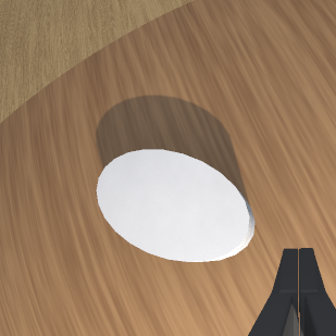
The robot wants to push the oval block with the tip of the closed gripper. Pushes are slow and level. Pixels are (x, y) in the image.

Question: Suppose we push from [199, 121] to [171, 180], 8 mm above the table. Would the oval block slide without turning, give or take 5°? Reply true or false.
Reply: false
